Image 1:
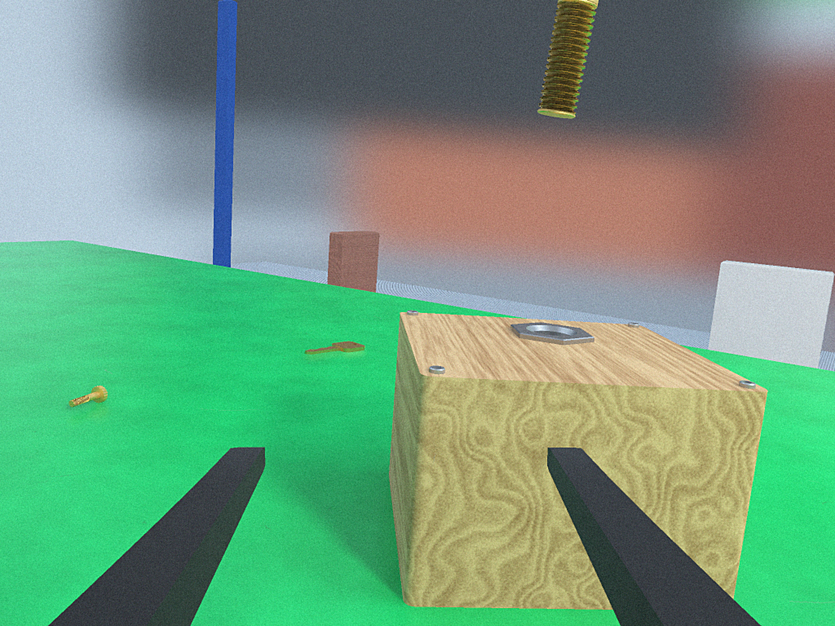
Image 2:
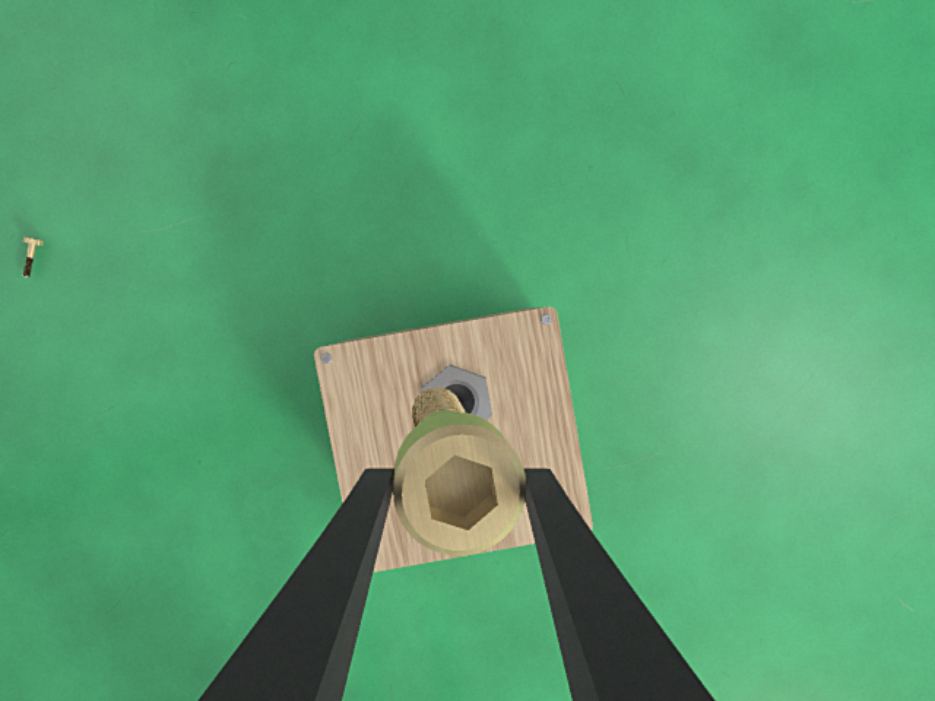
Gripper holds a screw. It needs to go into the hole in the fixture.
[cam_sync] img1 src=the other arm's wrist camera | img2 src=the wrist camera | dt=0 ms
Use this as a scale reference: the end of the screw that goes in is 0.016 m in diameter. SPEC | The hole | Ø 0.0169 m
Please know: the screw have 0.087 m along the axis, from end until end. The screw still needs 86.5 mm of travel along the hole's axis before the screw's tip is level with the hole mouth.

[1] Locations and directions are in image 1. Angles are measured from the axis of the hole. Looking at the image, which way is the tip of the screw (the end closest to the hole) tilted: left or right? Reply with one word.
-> left
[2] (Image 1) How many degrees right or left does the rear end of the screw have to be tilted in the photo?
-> 5° left.
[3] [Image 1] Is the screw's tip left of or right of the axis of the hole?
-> left
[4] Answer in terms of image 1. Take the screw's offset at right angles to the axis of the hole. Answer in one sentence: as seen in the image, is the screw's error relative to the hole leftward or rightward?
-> Its error is leftward.
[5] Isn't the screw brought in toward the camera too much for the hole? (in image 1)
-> No
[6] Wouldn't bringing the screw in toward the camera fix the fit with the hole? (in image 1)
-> Yes
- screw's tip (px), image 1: [556, 115]
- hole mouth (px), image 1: [551, 330]
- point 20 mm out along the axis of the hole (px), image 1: [556, 282]
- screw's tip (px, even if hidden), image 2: [436, 410]
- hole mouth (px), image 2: [456, 402]
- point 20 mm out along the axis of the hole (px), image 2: [456, 409]
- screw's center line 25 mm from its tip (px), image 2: [440, 426]
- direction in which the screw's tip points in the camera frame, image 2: [-0.10, -0.08, 0.99]
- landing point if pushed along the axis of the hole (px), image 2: [442, 380]
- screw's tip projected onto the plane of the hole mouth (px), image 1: [534, 324]
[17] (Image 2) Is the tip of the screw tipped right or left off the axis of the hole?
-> left
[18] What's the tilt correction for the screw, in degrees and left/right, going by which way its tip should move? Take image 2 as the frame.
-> 5° right
